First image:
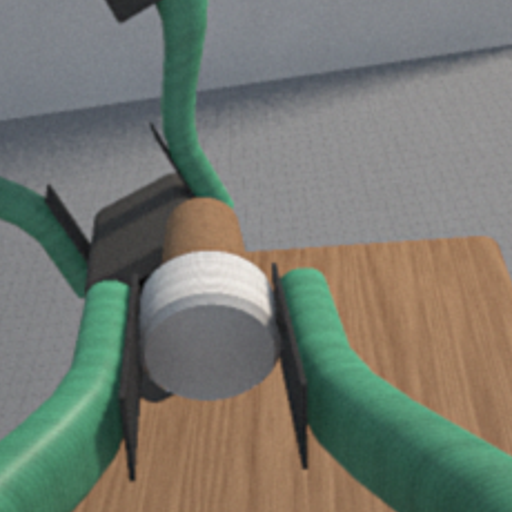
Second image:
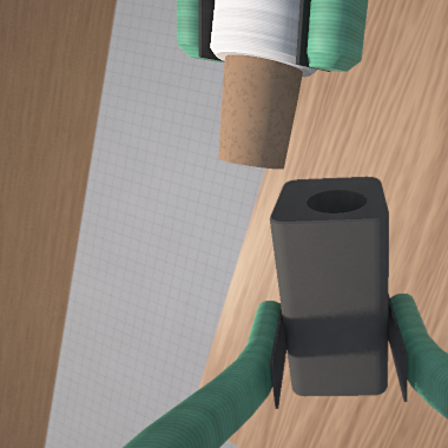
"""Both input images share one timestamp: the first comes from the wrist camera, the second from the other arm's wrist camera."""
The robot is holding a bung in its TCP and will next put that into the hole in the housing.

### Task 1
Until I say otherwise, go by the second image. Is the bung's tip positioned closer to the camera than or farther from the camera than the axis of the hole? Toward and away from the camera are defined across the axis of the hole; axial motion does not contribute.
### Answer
Closer
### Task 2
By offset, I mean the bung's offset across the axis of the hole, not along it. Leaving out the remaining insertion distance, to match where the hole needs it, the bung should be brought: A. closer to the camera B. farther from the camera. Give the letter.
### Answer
B
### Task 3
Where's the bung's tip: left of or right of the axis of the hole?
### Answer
Left
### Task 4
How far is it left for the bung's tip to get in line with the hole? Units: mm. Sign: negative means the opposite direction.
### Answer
-16.8
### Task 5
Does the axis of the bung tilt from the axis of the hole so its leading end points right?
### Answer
No
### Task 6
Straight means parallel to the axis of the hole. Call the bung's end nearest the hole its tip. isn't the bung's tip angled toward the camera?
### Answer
yes
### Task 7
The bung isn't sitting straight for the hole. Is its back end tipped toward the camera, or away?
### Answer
Away
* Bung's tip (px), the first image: (202, 228)
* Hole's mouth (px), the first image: (158, 310)
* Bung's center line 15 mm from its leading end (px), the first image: (206, 288)
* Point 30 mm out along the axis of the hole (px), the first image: (169, 391)
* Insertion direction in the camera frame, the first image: [-0.11, -0.16, 0.98]
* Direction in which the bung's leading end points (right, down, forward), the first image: [-0.03, -0.47, 0.88]
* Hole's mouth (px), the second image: (337, 200)
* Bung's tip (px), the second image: (251, 163)
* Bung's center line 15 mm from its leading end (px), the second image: (262, 80)
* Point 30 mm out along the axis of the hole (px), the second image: (329, 63)
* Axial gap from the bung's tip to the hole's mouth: 14.0 mm
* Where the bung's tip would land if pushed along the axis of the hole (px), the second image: (261, 231)
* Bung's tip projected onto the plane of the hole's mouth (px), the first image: (194, 206)
